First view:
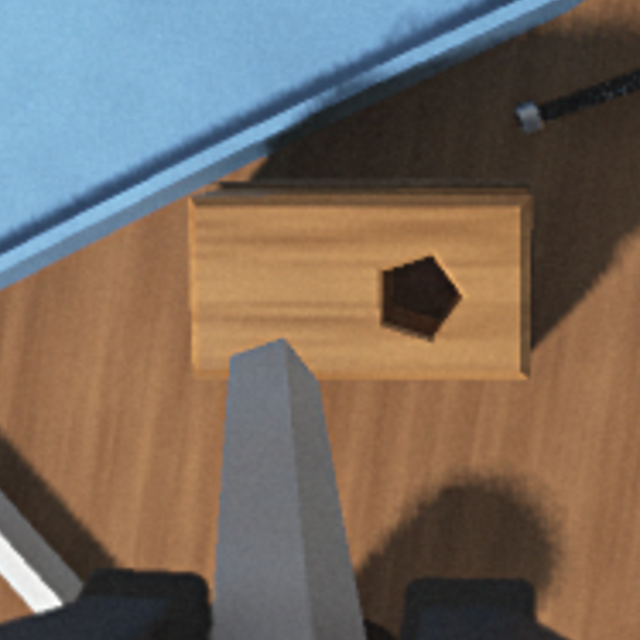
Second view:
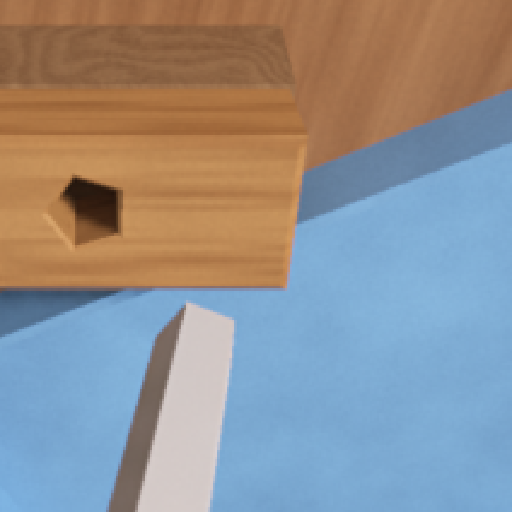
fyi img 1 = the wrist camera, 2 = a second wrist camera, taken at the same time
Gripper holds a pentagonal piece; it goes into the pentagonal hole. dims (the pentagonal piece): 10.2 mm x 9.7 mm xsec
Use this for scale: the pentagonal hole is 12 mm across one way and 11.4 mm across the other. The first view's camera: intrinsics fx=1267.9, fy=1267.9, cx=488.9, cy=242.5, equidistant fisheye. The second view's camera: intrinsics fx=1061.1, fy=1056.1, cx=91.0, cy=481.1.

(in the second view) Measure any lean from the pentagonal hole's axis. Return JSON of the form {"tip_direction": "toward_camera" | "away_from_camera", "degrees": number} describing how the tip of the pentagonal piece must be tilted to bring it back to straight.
{"tip_direction": "toward_camera", "degrees": 5}
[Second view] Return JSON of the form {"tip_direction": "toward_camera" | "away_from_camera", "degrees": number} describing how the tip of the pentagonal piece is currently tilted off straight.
{"tip_direction": "away_from_camera", "degrees": 5}
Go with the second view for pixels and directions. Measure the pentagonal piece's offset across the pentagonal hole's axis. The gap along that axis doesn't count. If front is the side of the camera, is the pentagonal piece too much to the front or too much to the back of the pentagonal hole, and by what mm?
Too much to the front, 2.6 mm.
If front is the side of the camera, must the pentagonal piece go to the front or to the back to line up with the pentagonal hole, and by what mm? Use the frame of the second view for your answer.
To the back, 2.6 mm.
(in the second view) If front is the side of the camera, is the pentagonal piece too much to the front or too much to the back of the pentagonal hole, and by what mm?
Too much to the front, 2.6 mm.
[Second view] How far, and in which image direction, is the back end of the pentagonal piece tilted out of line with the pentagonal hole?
10° to the left
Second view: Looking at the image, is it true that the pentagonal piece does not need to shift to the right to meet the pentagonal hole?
Yes
